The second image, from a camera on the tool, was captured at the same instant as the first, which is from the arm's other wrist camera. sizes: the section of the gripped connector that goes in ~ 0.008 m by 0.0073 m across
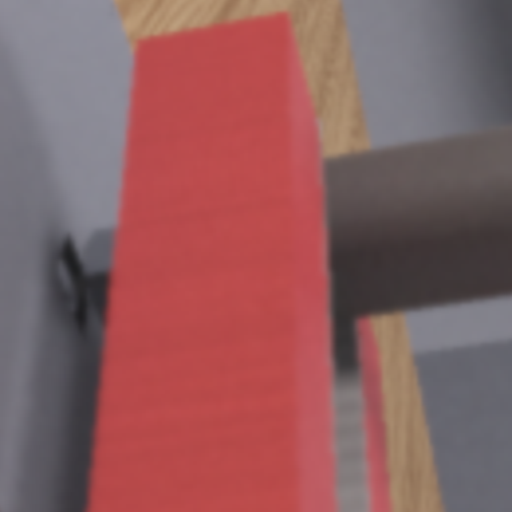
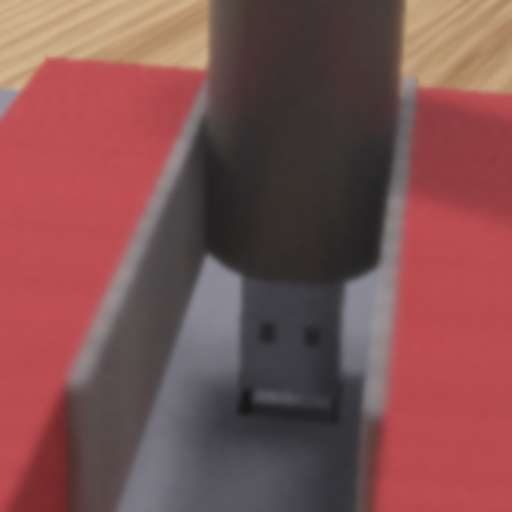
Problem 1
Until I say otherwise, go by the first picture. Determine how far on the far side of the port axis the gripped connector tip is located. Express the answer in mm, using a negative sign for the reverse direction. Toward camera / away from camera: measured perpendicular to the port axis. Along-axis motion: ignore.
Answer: 0
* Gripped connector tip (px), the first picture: [96, 277]
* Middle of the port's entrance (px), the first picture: [74, 281]
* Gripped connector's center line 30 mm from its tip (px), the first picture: [410, 227]
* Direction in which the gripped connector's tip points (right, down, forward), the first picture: [-0.97, 0.18, 0.19]
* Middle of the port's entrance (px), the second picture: [292, 387]
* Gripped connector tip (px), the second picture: [293, 366]
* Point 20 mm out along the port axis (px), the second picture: [301, 174]
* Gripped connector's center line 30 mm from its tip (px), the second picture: [307, 32]
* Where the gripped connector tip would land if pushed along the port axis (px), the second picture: [292, 387]
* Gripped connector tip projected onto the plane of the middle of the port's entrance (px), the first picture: [74, 281]

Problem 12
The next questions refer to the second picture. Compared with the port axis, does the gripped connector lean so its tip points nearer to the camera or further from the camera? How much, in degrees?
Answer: 0°
